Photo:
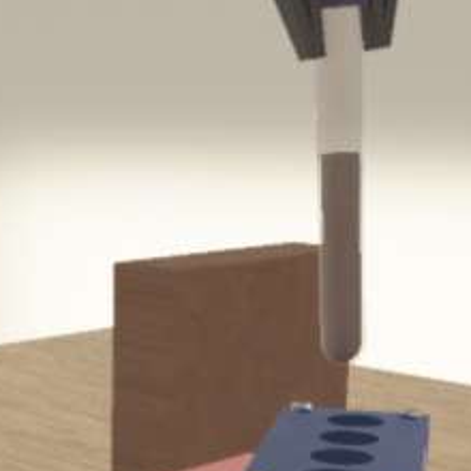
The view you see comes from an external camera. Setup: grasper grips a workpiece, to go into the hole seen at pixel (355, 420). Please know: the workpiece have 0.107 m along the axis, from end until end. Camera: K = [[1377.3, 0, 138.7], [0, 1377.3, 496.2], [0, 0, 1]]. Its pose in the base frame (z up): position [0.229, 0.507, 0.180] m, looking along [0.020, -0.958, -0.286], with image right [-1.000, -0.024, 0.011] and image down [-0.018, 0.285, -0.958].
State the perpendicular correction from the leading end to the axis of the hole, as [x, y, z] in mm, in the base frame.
[-3.4, 6.7, 0.0]
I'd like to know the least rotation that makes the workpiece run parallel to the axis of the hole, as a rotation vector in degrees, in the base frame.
[0, -4, 0]
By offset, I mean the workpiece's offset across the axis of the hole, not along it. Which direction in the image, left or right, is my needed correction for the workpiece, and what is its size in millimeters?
Right, 4.3 mm
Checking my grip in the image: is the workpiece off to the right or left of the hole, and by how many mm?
Left, 4.3 mm
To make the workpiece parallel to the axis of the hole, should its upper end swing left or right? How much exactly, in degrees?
Right, 4°
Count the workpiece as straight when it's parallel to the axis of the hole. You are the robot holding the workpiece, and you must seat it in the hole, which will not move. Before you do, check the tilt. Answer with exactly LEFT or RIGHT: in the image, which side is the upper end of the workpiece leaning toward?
LEFT
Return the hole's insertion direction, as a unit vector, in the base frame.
[0.00, 0.00, -1.00]
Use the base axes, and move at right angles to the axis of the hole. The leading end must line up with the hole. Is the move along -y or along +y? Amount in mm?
Can't tell exactly from this view: somewhere between 2.0 mm +y and 13.0 mm +y. A closer look or another angle would help.
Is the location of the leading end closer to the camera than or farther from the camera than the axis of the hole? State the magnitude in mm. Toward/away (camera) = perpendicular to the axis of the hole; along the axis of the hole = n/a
Unclear from this view: probably between 3.0 mm farther and 15.0 mm farther. I'd look again from closer, or from another side.
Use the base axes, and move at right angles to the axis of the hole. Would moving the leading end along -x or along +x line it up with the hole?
-x
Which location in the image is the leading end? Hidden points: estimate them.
(343, 364)
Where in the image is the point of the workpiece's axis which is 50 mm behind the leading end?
(340, 187)
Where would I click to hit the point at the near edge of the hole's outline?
(355, 427)
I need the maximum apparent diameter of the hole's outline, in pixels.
58 px
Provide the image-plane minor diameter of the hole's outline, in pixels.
13 px
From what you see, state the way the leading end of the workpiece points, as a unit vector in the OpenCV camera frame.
[0.06, 0.96, 0.29]
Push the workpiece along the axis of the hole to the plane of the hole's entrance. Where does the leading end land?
(340, 415)
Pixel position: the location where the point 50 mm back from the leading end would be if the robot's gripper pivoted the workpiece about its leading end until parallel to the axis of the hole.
(353, 187)
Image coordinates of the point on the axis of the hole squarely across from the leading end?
(358, 369)
